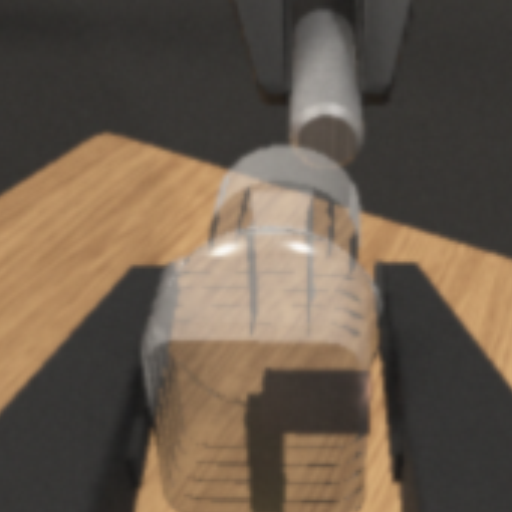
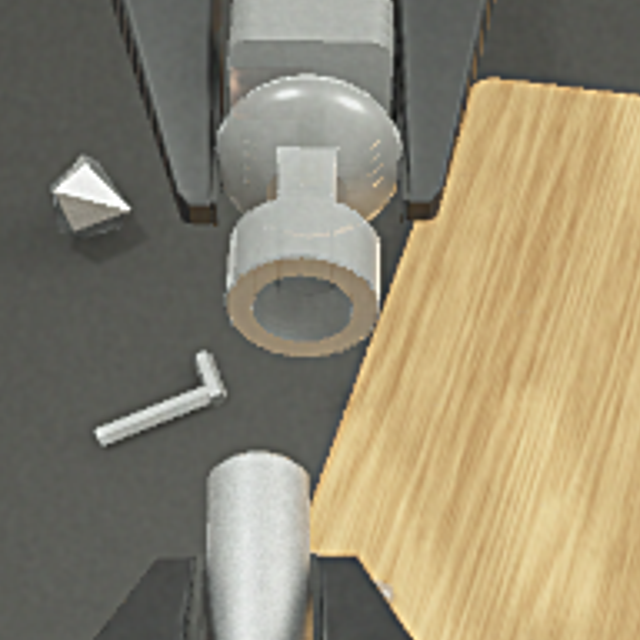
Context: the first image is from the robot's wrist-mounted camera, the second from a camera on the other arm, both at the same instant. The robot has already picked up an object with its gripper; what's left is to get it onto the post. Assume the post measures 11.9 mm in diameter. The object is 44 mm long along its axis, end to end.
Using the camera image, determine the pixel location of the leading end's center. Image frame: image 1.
(288, 208)
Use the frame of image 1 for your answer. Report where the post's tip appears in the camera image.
(326, 141)
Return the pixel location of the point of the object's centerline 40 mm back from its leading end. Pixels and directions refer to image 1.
(262, 408)
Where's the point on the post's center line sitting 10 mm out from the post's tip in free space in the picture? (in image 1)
(327, 172)
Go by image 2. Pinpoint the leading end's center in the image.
(302, 310)
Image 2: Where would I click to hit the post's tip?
(258, 472)
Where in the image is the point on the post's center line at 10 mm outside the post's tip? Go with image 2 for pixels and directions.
(258, 403)
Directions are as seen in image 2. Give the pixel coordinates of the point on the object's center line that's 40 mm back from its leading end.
(311, 88)
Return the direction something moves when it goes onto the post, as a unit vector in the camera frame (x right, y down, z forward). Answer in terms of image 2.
[0.02, 0.90, -0.43]
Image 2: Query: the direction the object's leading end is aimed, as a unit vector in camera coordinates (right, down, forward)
[-0.03, 0.91, -0.42]
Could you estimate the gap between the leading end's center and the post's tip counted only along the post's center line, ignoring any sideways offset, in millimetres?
23 mm
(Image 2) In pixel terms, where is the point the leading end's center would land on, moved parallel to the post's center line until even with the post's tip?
(305, 464)
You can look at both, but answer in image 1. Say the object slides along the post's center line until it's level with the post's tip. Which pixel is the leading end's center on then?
(291, 131)
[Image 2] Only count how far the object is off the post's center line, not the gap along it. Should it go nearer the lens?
No
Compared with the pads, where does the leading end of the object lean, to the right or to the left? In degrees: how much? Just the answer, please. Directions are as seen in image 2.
Left, 3°
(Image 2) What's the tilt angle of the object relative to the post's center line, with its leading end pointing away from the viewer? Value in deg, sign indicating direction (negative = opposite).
1
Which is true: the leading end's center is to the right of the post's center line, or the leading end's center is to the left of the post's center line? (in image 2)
Right
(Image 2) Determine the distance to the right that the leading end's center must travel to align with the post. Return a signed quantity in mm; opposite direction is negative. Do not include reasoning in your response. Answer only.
-6
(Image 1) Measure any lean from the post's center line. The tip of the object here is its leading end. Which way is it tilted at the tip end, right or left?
right
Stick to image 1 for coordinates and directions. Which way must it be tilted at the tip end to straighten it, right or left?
left
